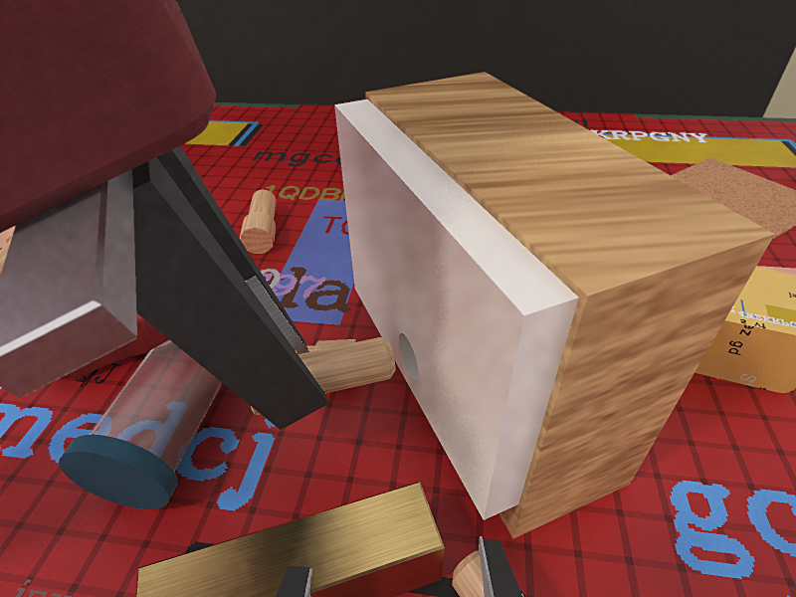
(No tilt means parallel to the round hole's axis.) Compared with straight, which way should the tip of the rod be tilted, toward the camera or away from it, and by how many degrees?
Away from the camera, 5°
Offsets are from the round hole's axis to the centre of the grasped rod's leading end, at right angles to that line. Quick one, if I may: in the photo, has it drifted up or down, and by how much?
Up, 1.6 mm
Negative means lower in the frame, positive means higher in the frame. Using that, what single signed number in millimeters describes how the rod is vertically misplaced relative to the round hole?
+1.6 mm
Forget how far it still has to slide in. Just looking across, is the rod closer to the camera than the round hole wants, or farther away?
closer
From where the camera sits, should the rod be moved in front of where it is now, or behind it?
behind
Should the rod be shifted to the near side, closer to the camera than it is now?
No
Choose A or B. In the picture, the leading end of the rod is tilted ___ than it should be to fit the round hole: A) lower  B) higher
A
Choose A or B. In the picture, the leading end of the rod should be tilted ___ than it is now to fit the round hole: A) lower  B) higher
B
